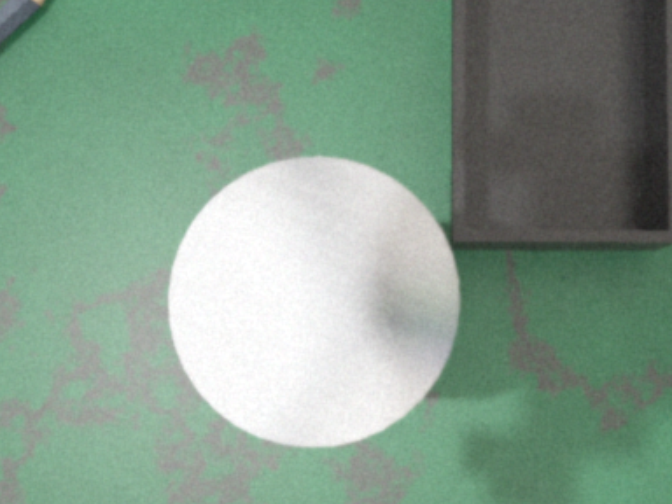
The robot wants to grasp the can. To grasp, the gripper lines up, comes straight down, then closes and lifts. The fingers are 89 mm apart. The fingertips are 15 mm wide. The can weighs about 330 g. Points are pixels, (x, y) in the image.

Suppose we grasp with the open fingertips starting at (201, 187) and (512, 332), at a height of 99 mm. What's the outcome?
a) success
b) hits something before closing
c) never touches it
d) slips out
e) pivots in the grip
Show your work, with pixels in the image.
Way in: clear.
The fingers overlap it by 23 mm from their tips.
Width at the pads: 63 mm
Once gripped, the pads press on it about 10° from head-on.
Weight: about 330 g
Center of mass: (345, 306), 13 mm horizontally from the middle of where it's gripped
The pads can hold that.
Answer: a
